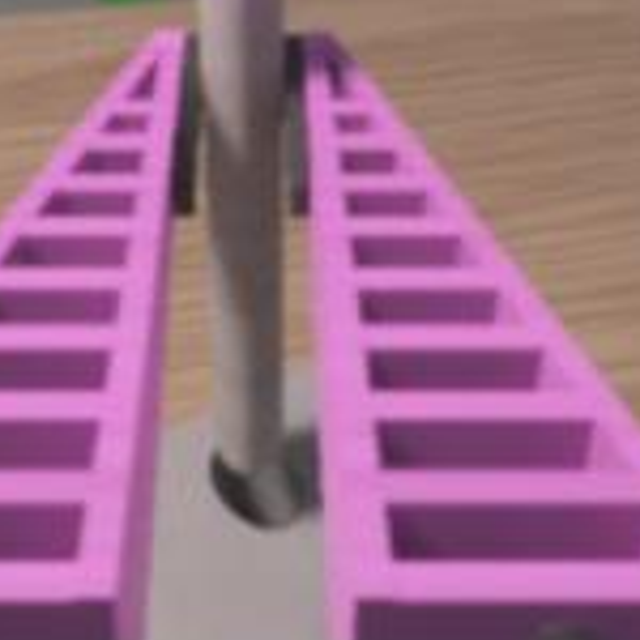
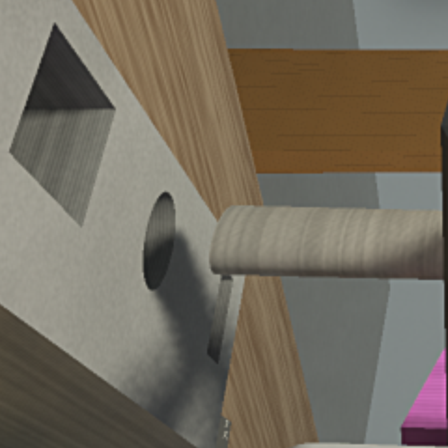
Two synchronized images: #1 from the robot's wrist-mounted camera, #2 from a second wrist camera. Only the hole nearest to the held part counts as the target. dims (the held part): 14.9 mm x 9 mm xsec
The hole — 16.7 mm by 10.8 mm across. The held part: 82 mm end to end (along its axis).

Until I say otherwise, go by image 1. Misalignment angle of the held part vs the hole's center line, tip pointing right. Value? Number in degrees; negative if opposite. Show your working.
Tip at [249, 426]
50 mm back along its center line: [243, 96]
If it were straight, that would be at [237, 87]
The difference has a component of 5.6 px right
At about 9.05 px/mm, that's 5.6 / 9.05 = 0.6 mm
Its tail end leans asin(0.6 / 50) = 1° that way, so its tip points left
Answer: -1
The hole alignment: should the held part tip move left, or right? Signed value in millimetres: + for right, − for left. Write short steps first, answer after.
Tip at [249, 426], hole at [256, 483]
Gap along the axis ≈ 10.7 mm
Pushed straight in, it lands at [251, 488]
Its miss has a component of 4.7 px left
Scale that way ≈ 7.61 px/mm
Offset = 4.7 / 7.61 = 0.6 mm
Answer: 0.6
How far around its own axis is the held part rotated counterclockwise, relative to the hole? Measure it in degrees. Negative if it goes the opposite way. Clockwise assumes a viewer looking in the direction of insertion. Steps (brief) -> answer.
Across its tip, its midline runs from [214, 427] to [284, 426]
Matched to the hole, that would run from [219, 441] to [278, 412]
So it's rolled about 32° clockwise
Answer: -32
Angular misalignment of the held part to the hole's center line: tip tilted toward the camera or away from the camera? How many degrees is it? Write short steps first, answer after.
If it were straight, the held part would be seen about 45° from end-on
It's seen about 43° from end-on
Its tail end leans 45 - 43 = 2° toward the camera, so its tip points away from the camera
Answer: Away, 2°
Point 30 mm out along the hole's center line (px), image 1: [250, 302]
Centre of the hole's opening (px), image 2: [159, 240]
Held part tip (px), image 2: [226, 239]
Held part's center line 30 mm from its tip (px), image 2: [415, 243]
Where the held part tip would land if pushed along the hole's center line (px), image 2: [157, 239]
